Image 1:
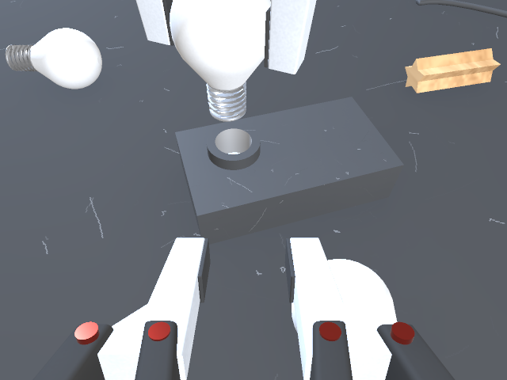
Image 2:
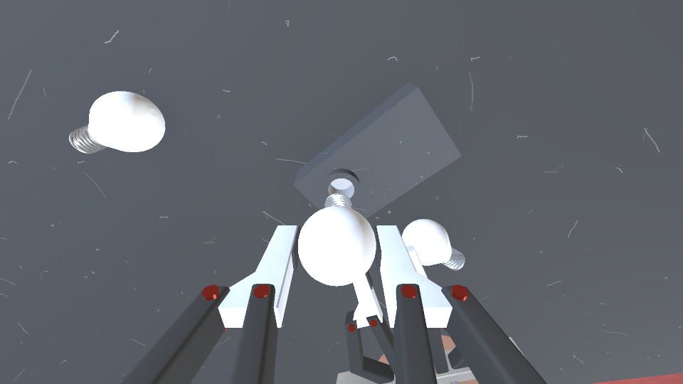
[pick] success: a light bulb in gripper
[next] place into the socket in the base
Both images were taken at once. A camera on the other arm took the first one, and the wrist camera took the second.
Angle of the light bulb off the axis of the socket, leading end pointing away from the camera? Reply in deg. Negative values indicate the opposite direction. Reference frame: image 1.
-1
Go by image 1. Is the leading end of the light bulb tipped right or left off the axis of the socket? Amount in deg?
0°
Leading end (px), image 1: (227, 110)
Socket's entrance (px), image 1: (233, 141)
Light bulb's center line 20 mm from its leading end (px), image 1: (225, 61)
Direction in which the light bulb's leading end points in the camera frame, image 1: [-0.01, 0.63, 0.77]
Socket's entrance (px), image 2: (341, 190)
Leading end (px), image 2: (338, 204)
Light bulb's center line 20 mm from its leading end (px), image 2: (337, 227)
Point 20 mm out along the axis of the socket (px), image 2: (341, 209)
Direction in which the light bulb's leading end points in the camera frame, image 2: [0.00, -0.47, 0.88]
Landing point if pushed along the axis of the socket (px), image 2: (338, 190)
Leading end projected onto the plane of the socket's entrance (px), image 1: (229, 140)
